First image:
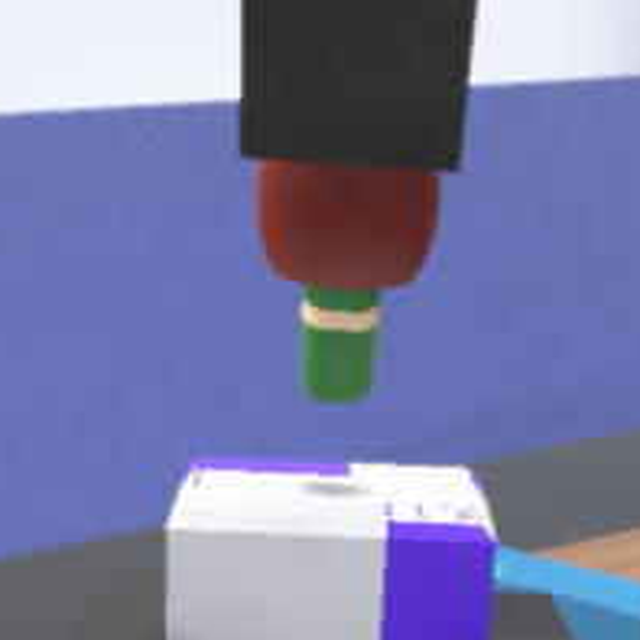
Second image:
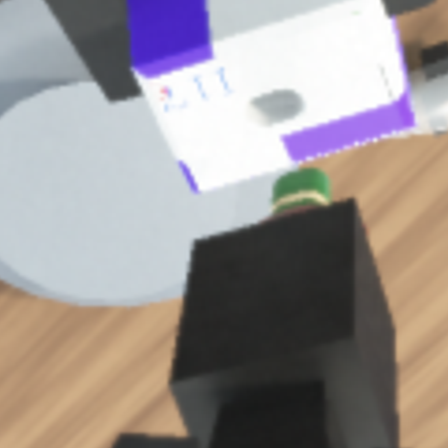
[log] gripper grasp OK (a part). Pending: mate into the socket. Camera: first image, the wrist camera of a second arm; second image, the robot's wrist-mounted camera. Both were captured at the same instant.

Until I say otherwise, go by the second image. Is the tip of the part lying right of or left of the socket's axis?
Right
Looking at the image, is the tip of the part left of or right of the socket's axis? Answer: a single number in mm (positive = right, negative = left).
2.0
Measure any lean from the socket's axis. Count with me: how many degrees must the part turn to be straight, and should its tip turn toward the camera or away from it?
21 degrees, toward the camera.
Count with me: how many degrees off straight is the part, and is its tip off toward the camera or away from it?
21 degrees, away from the camera.
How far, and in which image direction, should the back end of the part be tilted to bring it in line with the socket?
5° to the right
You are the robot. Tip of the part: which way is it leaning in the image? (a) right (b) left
a
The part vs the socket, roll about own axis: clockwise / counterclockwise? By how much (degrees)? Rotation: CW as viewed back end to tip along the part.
Clockwise, 1°
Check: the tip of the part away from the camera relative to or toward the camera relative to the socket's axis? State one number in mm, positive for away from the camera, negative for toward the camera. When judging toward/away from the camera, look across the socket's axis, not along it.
5.1
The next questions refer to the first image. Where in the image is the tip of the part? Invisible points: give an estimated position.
[336, 390]
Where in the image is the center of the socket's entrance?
[342, 488]
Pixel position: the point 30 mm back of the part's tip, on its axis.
[355, 84]
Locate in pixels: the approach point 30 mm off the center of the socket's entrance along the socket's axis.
[358, 153]
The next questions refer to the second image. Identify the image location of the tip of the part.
[301, 185]
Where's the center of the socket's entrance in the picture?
[274, 110]
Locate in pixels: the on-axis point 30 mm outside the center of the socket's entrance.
[299, 294]
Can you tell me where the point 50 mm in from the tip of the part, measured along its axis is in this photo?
[288, 391]
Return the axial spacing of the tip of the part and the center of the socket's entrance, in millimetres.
8.0 mm
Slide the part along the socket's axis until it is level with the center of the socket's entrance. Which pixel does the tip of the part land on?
[294, 139]
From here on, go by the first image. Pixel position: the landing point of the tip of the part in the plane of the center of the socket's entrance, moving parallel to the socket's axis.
[332, 472]
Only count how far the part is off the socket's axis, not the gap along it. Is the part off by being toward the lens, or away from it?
Away from the lens, 5.3 mm.
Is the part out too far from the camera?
Yes
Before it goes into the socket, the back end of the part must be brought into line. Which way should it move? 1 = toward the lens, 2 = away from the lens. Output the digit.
2
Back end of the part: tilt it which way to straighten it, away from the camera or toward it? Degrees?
Away from the camera, 22°
